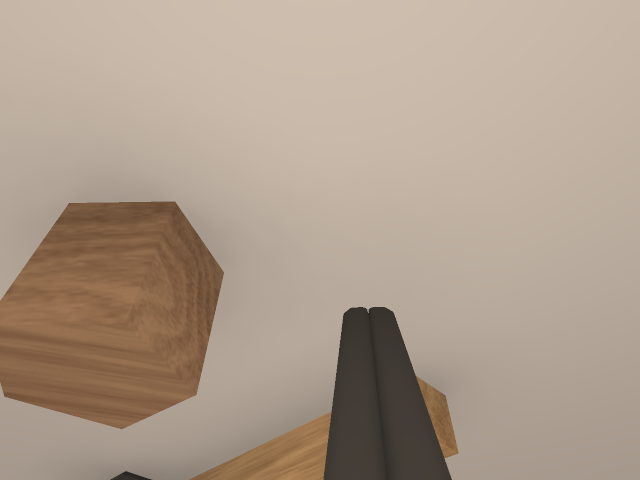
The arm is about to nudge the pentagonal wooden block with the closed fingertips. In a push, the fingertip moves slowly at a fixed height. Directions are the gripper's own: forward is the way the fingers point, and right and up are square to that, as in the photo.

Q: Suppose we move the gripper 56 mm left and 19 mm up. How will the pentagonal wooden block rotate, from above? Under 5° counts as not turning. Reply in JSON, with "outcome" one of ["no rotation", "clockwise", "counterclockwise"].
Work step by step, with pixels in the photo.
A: The push goes from (367, 314) to (132, 267).
In the photo, it goes mostly left.
The center of mass is at (119, 309). Projected to the push's height, it's at (123, 300).
The push's line passes above the center of mass.
Pushing left, above the center of mass, turns it counterclockwise.
Answer: {"outcome": "counterclockwise"}

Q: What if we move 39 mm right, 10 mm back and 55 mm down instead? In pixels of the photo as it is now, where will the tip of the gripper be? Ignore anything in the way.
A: (483, 447)

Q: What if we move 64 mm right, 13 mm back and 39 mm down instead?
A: (585, 429)

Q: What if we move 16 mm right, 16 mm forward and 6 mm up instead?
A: (423, 255)

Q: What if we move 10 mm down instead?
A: (366, 337)
